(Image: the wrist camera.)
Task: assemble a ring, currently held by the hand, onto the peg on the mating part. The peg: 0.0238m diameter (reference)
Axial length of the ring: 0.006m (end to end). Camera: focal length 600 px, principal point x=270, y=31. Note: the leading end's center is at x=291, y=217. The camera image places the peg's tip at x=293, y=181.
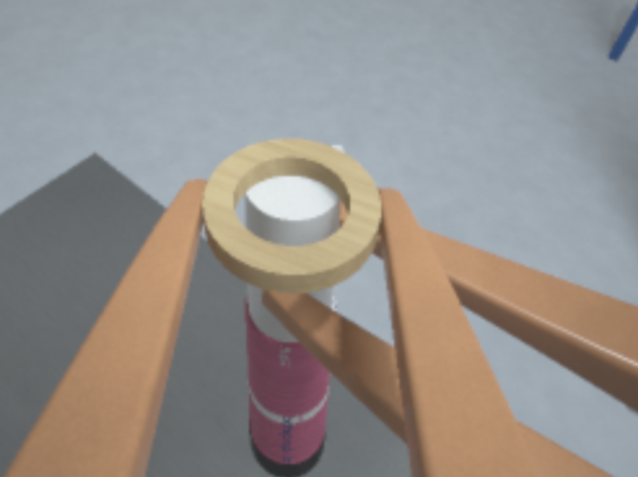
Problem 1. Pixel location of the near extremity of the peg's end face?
x=292, y=220
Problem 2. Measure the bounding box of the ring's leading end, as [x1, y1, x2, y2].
[204, 157, 378, 294]
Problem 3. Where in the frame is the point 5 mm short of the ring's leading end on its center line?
x=291, y=201
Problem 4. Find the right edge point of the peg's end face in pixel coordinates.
x=342, y=183
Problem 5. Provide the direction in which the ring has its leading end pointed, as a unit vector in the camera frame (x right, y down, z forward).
[0.00, 0.85, 0.52]
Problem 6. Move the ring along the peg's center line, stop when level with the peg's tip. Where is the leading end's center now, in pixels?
x=291, y=218
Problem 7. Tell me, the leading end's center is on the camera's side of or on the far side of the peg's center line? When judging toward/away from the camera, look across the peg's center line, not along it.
camera's side
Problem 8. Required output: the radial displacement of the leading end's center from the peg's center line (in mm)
11 mm
